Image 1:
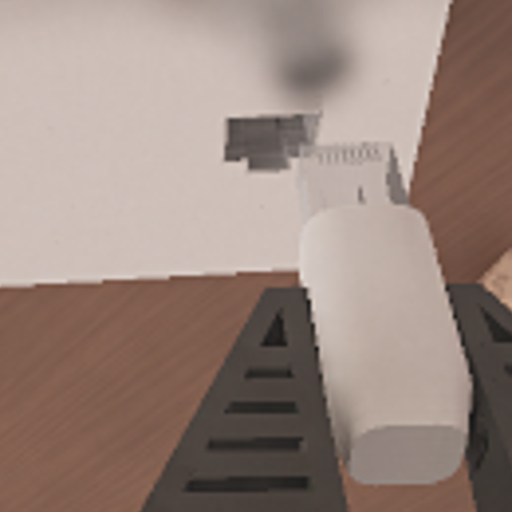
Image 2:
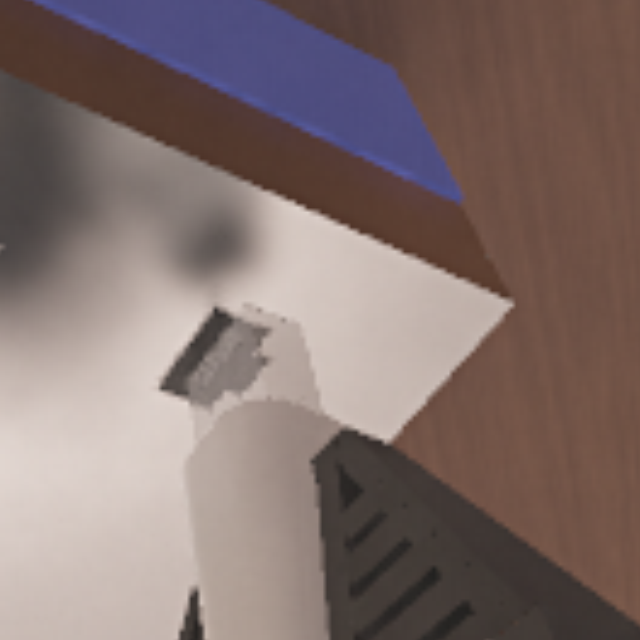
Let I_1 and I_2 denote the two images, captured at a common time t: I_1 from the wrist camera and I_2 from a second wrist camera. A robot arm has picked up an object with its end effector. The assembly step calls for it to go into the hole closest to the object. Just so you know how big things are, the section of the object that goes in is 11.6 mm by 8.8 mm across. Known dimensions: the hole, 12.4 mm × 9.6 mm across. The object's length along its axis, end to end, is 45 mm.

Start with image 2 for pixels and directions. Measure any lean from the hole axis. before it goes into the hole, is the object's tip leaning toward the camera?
yes
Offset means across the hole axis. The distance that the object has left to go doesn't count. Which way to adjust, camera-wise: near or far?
Far.
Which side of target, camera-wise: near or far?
Near.
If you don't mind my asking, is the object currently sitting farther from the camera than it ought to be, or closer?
closer
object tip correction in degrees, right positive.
-2
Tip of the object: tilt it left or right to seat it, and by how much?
Left by 2°
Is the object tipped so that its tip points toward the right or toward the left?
Its tip points toward the right.
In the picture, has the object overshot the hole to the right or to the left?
It has overshot to the right.
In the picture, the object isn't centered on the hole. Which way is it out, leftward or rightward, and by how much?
Rightward, 3.2 mm
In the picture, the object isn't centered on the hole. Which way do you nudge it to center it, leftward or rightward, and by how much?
Leftward, 3.2 mm
